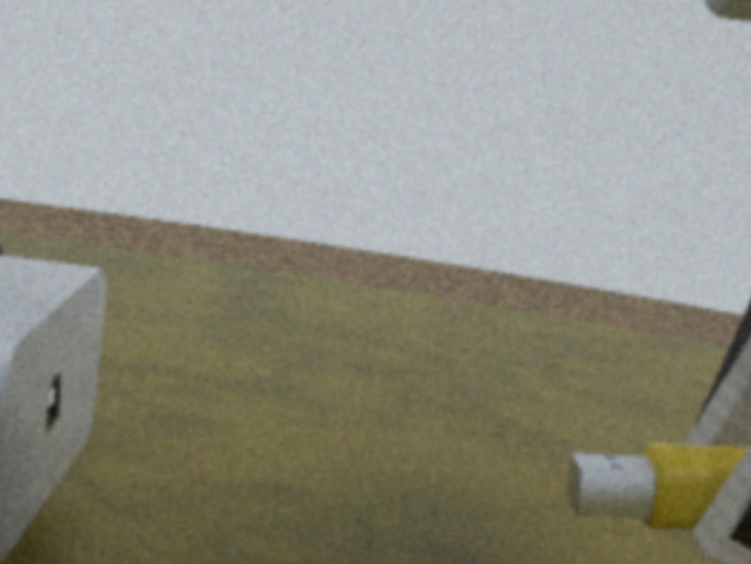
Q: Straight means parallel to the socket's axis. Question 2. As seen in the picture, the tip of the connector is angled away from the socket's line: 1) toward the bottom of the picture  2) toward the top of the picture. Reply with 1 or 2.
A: 1
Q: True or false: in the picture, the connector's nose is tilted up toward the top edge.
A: False
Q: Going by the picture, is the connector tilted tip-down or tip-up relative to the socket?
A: tip-down
